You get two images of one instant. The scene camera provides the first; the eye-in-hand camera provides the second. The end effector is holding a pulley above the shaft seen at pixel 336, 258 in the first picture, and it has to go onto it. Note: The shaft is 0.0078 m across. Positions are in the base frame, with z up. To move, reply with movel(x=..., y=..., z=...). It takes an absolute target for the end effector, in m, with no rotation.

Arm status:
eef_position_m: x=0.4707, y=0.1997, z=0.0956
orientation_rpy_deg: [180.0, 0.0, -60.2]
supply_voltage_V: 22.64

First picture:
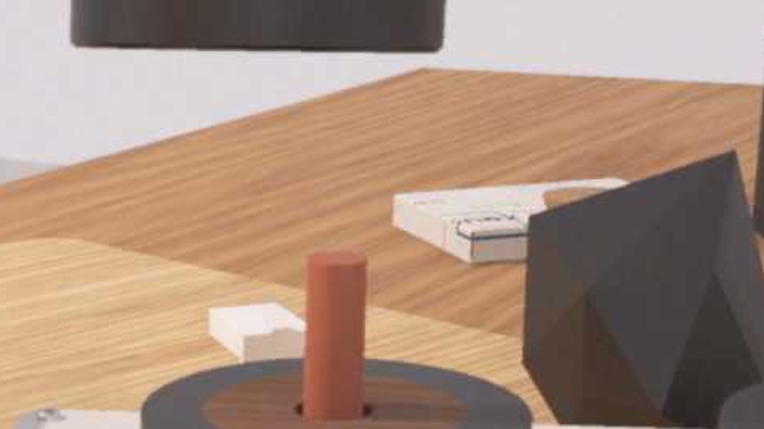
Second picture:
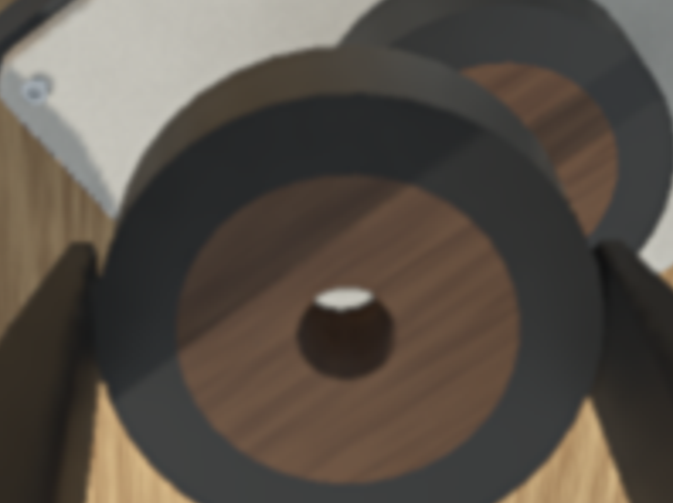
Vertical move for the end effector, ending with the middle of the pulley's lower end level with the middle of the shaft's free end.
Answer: movel(x=0.4707, y=0.1997, z=0.0719)
